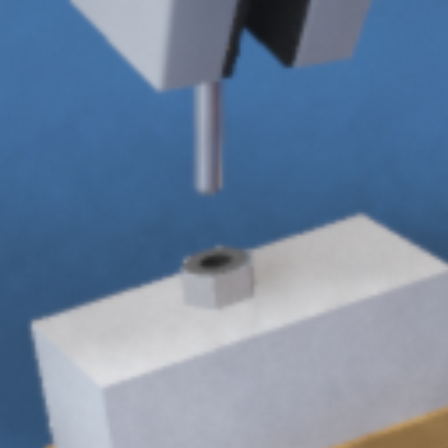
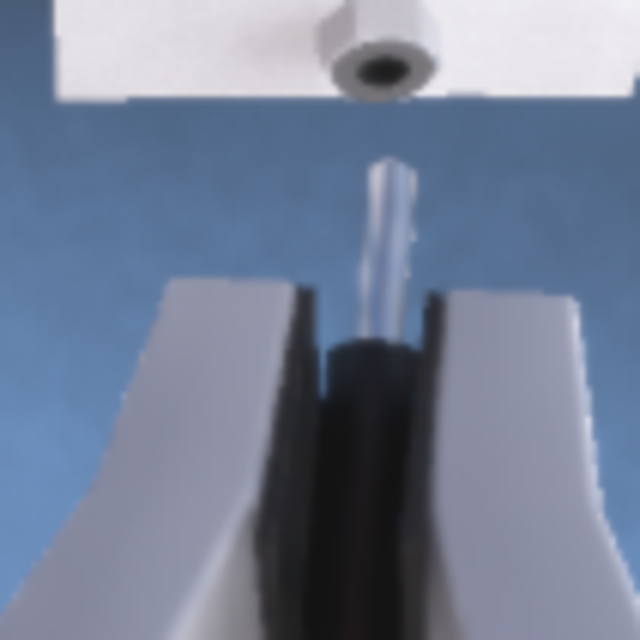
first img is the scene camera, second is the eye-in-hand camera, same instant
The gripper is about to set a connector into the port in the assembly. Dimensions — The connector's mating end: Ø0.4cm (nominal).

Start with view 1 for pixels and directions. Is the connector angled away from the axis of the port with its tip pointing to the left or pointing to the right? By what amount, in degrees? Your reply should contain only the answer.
8° left

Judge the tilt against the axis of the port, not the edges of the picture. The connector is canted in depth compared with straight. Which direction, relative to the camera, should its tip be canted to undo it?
Away from the camera

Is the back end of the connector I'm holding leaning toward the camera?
No.

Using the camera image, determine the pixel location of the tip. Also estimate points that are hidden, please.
x=208, y=191

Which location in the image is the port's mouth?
x=215, y=261

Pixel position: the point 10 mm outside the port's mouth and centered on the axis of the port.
x=206, y=193

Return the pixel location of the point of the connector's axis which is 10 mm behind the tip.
x=208, y=116

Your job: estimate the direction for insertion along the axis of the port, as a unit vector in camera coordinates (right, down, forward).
[0.18, 0.82, 0.54]

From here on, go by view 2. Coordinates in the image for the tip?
x=393, y=168

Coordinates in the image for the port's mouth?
x=383, y=71

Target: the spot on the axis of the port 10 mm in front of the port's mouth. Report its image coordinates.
x=393, y=168

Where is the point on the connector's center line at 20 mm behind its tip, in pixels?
x=374, y=384

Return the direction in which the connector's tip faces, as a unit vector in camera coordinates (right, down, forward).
[0.04, -0.90, 0.43]

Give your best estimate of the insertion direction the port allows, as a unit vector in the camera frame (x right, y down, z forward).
[-0.13, -0.89, 0.43]

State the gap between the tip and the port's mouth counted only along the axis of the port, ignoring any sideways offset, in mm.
10

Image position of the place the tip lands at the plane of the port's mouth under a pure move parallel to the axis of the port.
x=383, y=67

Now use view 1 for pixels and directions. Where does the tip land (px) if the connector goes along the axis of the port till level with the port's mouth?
x=217, y=262

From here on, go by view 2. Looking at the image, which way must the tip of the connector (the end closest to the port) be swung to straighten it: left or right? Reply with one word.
left
